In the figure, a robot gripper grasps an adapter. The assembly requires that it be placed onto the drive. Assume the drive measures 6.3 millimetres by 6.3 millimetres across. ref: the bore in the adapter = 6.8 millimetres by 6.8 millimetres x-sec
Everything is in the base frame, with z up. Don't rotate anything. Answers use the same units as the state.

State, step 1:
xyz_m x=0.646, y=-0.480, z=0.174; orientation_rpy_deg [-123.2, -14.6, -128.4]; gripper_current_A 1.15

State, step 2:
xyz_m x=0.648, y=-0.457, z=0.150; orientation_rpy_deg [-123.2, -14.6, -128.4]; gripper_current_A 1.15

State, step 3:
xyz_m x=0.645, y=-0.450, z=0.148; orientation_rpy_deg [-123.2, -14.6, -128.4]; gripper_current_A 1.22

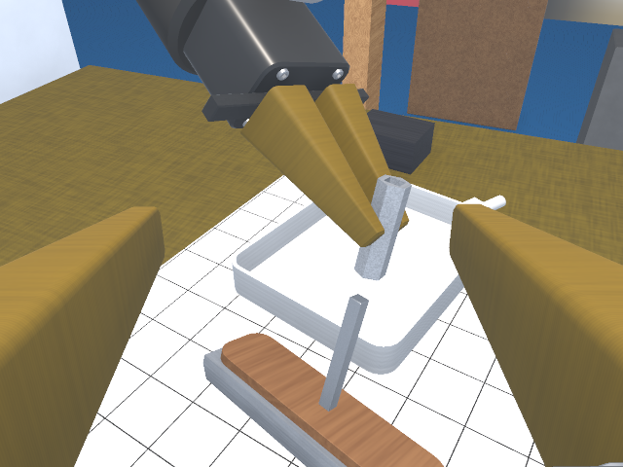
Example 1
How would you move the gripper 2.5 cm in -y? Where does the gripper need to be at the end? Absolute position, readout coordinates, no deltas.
x=0.645, y=-0.475, z=0.148

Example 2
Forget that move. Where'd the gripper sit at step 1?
x=0.646, y=-0.480, z=0.174

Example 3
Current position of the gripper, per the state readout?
x=0.645, y=-0.450, z=0.148
